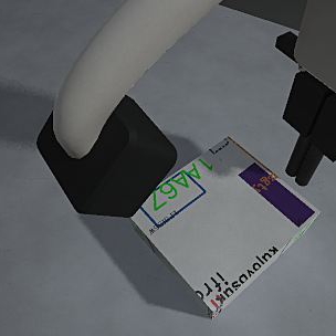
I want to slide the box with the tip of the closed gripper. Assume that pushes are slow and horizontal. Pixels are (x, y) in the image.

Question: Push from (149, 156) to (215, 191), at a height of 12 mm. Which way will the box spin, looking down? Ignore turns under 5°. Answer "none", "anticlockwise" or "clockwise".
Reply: clockwise
